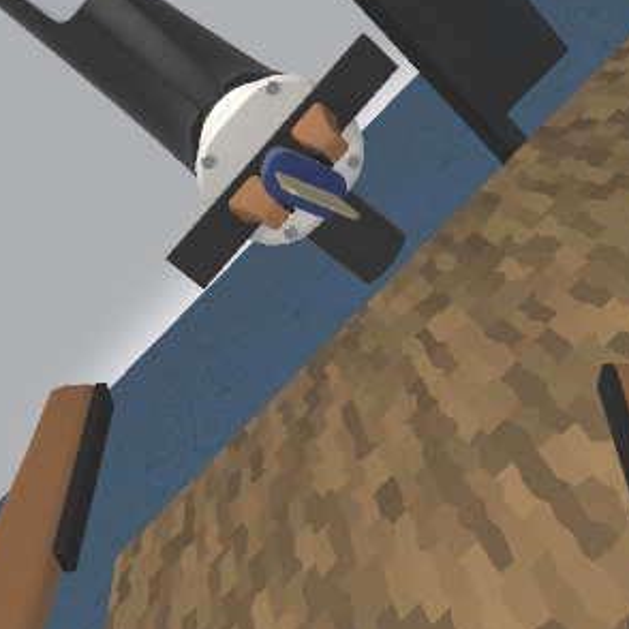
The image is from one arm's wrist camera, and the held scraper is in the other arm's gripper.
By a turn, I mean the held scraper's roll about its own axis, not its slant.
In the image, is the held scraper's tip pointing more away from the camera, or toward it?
toward
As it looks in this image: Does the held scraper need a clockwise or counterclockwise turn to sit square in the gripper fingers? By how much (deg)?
19° clockwise
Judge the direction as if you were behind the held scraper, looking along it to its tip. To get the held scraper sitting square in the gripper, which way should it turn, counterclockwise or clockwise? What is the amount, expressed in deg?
19° counterclockwise
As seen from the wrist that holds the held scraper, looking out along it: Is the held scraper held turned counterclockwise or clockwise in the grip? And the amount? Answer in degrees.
19° clockwise
